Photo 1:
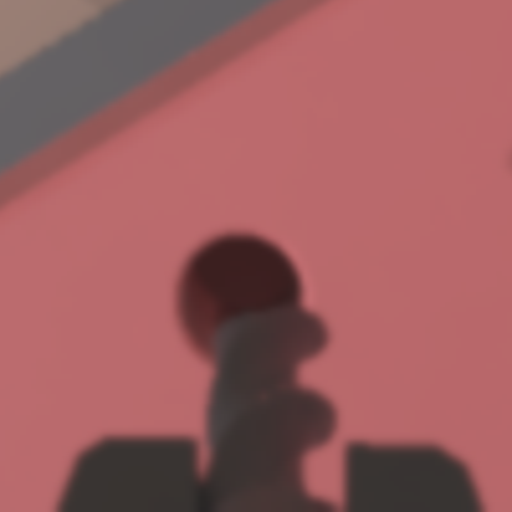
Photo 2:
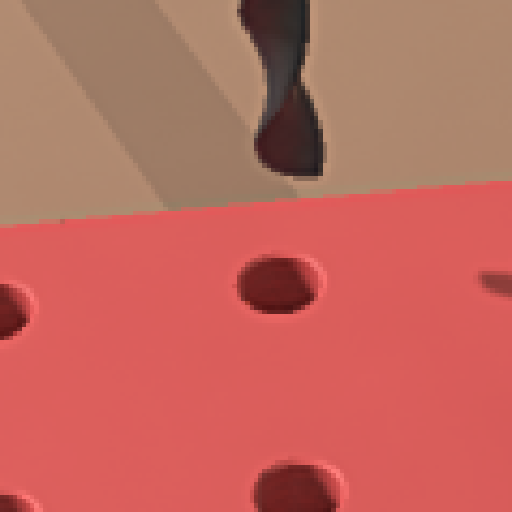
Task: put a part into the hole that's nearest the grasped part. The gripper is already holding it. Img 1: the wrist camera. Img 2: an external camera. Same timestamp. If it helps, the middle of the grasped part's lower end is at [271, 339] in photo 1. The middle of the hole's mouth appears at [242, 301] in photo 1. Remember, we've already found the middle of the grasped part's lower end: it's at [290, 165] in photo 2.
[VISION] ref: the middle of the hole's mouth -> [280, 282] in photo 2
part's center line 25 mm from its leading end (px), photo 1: [271, 473]
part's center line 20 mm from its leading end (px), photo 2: [273, 5]
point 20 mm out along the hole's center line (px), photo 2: [263, 131]
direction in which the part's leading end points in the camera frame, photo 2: [-0.02, 0.67, 0.74]
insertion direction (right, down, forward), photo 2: [-0.02, 0.67, 0.74]
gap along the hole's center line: 15.3 mm
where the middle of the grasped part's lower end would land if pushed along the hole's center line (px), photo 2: [303, 280]
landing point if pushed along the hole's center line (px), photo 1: [271, 280]
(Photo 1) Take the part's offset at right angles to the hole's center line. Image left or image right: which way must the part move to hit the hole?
Image left
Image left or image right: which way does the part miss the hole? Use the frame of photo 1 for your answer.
Image right
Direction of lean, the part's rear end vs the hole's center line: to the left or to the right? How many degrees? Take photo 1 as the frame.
0.0 deg
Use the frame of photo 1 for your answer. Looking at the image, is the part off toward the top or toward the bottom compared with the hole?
It's off toward the top of the image.
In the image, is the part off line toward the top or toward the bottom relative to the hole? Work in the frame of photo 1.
Toward the top
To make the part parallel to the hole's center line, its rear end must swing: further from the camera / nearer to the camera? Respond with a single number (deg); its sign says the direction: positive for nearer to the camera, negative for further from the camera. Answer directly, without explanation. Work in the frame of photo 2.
0.0
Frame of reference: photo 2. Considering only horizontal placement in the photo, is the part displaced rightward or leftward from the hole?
It's displaced rightward.
